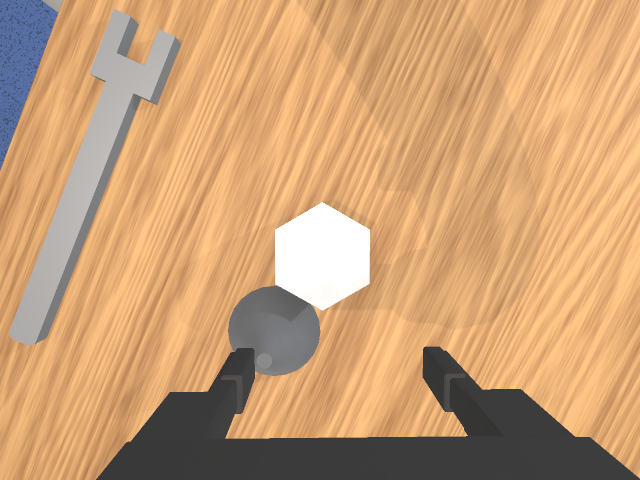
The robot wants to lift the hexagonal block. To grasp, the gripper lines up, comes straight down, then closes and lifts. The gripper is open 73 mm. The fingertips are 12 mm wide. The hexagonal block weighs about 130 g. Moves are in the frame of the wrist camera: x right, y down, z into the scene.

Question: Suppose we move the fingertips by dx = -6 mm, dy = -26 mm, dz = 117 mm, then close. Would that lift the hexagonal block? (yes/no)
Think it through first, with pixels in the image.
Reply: Open fingertips: [273, 276] and [371, 276]
Their height above the table: 16 mm
Way in: clear.
The fingers overlap it by 23 mm from their tips.
Width at the pads: 63 mm
Once gripped, the pads press on it head-on.
Weight: about 130 g
Center of mass: [322, 253], 18 mm horizontally from the middle of where it's gripped
The pads can hold that.
Answer: yes
